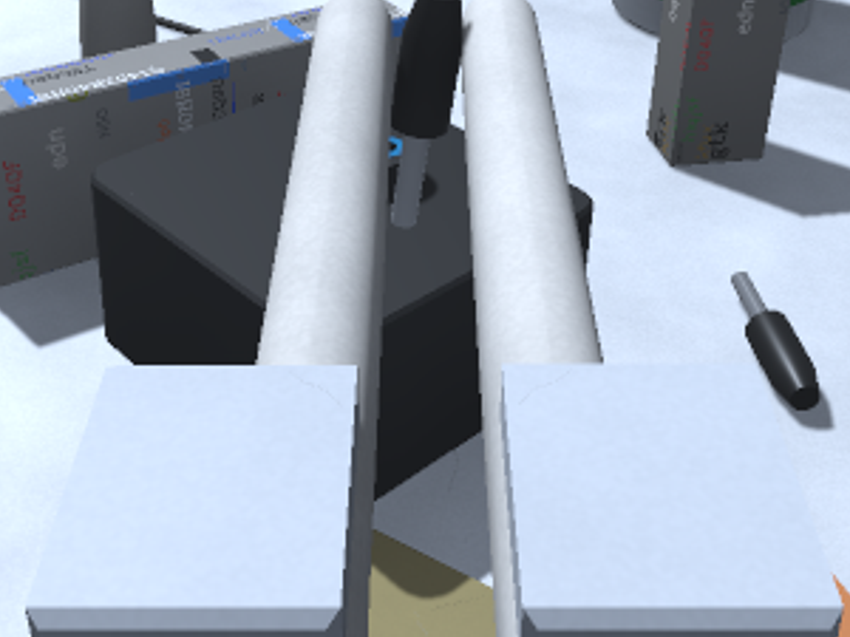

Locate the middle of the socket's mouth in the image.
(385, 146)

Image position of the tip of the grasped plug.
(402, 223)

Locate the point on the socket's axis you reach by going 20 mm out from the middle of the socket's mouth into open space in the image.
(387, 51)

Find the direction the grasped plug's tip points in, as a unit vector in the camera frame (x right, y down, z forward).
[-0.13, 0.88, 0.45]

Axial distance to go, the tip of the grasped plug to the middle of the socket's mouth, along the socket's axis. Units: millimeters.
9.7 mm

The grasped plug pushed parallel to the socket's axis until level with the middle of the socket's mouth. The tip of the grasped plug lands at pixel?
(401, 274)

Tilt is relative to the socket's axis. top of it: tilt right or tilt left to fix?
left

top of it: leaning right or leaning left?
right

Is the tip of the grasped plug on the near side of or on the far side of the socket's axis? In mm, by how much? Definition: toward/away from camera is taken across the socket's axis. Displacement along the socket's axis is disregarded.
41.9 mm to the near side

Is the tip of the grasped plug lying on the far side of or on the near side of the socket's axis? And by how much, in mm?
41.9 mm to the near side

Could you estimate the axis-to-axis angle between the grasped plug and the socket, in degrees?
6
